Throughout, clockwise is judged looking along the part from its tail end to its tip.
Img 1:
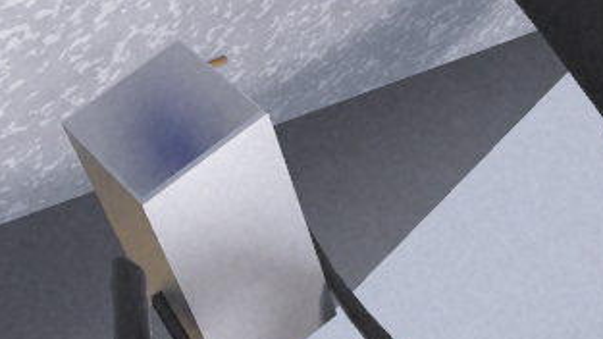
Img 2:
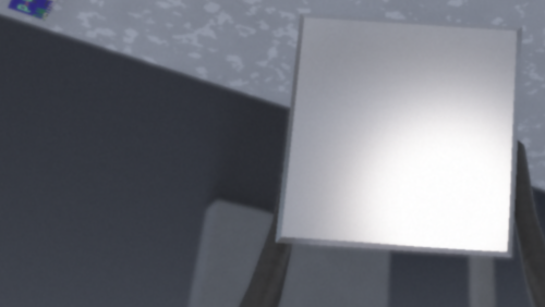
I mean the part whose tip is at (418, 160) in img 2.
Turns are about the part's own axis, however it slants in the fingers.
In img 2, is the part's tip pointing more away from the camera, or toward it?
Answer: Away
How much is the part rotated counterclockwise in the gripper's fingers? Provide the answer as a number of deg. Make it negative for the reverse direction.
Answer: -5
